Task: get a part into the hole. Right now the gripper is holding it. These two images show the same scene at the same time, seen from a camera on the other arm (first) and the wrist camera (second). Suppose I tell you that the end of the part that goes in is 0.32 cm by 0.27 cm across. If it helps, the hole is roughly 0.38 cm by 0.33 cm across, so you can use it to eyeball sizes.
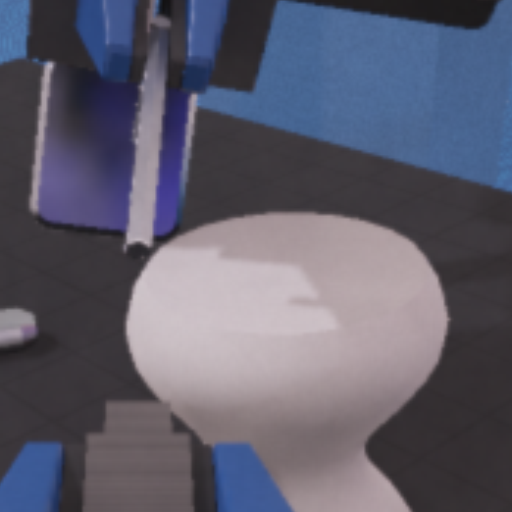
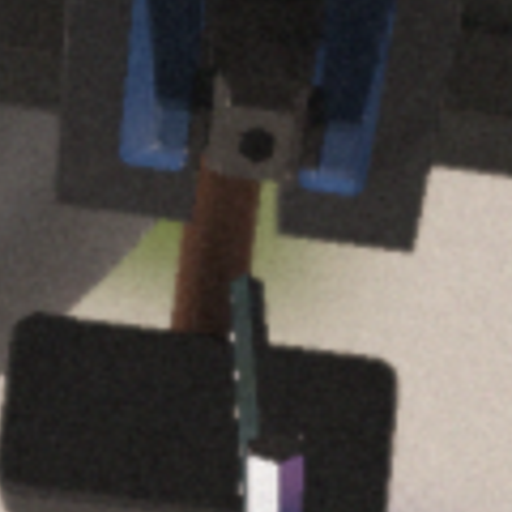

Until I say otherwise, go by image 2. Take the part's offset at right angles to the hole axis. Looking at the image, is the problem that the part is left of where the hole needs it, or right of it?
It's left of it.
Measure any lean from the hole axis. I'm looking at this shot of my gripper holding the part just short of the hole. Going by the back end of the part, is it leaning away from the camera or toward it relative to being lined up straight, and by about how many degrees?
Away from the camera, 8°
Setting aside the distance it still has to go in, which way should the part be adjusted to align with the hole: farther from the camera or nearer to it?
Nearer
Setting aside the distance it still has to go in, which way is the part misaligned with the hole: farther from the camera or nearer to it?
Farther
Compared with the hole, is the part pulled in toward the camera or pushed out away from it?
Pushed out
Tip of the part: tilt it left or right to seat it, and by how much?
Right by 3°
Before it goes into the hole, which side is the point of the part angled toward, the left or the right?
It's angled toward the left.
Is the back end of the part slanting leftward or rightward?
It slants rightward.
